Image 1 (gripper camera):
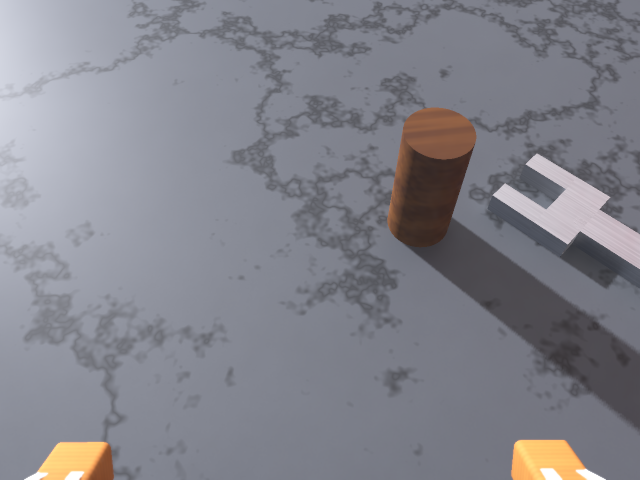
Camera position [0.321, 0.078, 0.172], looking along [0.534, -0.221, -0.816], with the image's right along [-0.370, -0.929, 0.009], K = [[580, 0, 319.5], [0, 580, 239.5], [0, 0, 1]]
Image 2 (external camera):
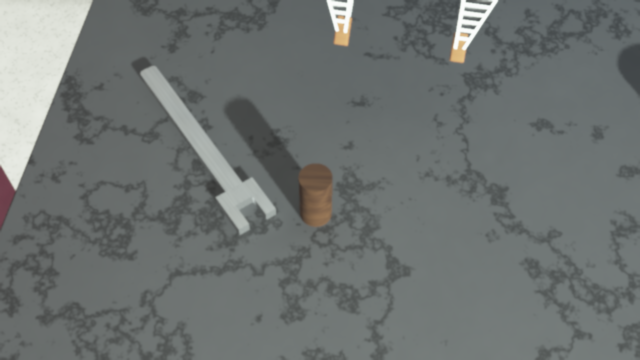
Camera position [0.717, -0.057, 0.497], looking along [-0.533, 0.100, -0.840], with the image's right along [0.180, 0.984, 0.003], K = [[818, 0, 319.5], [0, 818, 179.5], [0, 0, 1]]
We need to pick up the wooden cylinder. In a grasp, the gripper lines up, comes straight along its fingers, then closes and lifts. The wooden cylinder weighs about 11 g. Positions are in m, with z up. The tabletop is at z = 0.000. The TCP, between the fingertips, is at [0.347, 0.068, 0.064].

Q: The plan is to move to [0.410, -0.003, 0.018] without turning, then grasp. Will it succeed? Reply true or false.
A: false

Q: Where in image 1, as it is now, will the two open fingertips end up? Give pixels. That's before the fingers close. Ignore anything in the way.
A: [333, 231] and [551, 231]
